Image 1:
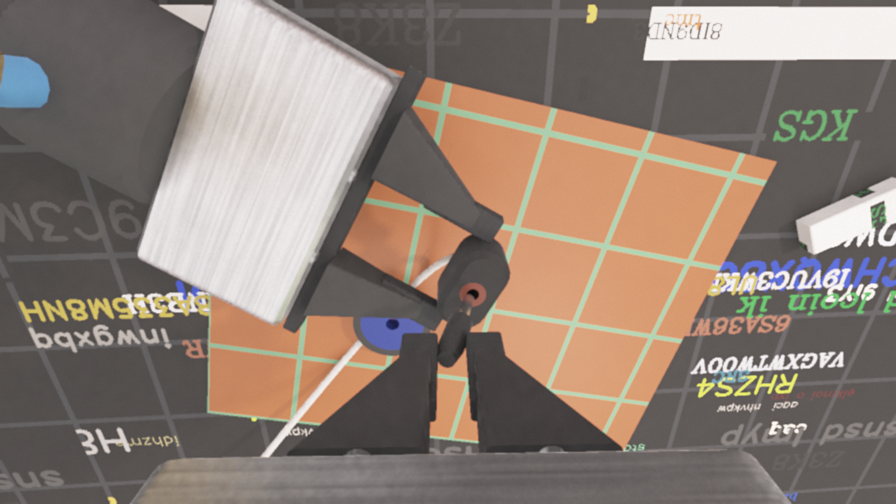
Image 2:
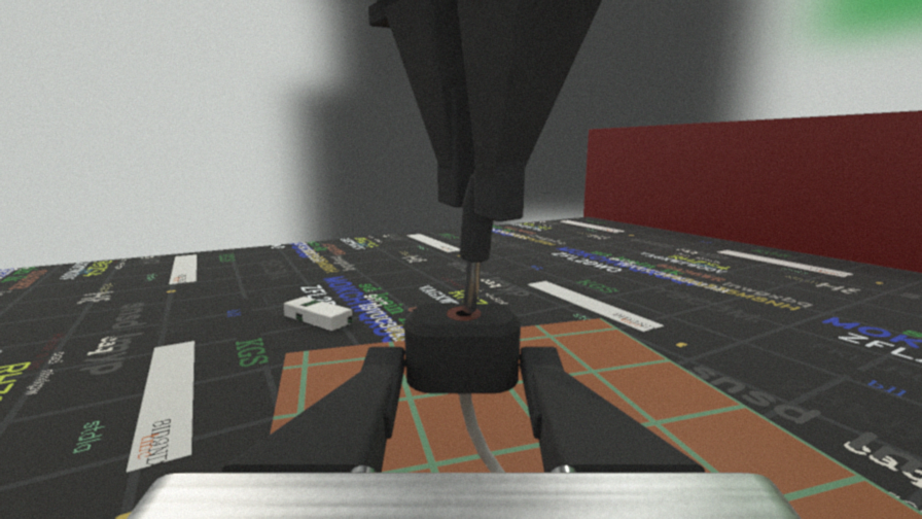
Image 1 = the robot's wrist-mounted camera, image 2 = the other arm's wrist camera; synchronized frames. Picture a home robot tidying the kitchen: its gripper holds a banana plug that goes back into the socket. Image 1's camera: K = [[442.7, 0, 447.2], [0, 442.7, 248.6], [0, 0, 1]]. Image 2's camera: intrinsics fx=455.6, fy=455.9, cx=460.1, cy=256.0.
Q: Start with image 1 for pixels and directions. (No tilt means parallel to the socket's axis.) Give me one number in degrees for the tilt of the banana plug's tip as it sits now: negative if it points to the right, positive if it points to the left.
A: -12°
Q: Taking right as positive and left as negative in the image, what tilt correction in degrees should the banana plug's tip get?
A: -12°
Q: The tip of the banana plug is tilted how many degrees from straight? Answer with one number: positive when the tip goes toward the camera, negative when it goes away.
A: -4°
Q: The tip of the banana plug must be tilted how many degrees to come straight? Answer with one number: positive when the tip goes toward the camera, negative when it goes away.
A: +4°
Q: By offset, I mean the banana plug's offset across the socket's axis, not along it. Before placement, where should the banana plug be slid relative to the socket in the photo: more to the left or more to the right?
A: It should be slid more to the right.
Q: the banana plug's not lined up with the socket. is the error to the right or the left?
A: to the left
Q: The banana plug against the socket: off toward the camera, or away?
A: away
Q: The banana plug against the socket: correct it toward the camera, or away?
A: toward the camera
